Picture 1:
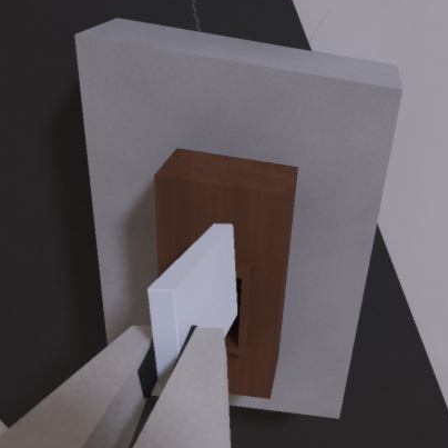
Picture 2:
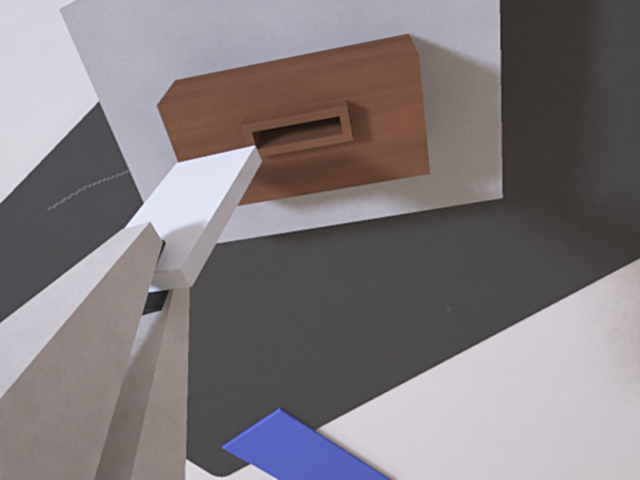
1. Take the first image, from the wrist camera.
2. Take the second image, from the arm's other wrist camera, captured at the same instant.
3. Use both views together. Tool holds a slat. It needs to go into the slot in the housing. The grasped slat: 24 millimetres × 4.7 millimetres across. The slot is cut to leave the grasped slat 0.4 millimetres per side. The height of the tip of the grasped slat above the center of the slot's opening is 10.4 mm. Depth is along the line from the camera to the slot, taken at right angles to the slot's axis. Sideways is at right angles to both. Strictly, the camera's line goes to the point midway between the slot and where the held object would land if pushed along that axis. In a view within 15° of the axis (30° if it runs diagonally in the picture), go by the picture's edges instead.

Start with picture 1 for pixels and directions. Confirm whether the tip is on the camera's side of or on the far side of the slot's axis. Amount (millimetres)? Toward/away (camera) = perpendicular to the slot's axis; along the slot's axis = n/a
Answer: camera's side, 20.1 mm

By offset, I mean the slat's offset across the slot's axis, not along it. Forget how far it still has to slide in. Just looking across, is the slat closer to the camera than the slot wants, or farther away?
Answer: closer

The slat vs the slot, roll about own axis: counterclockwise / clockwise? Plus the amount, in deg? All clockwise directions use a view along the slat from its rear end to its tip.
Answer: counterclockwise, 7°

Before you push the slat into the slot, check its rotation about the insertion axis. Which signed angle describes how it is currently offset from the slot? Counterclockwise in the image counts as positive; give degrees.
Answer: +7°

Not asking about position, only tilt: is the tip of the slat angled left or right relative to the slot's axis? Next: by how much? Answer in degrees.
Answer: right, 5°

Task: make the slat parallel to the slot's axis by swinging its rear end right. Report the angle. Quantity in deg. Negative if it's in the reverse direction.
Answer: 5

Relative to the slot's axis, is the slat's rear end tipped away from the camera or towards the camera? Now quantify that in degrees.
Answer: towards, 10°

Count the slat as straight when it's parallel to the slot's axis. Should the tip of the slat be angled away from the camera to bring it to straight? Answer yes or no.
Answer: no
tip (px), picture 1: [226, 269]
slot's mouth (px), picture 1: [230, 313]
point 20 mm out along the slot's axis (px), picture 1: [216, 355]
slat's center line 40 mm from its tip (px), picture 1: [180, 333]
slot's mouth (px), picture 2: [297, 132]
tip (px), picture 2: [218, 162]
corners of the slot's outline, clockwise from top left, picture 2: [251, 131], [339, 115], [343, 134], [256, 149]
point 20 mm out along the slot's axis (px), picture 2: [293, 165]
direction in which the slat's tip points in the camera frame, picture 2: [0.20, -0.61, 0.76]
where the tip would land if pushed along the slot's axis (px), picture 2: [224, 145]
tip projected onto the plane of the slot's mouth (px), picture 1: [234, 250]

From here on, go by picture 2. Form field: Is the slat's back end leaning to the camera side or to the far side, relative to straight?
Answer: The back end leans 7° to the far side.

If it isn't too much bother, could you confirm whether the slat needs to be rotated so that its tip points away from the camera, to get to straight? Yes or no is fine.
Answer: Yes
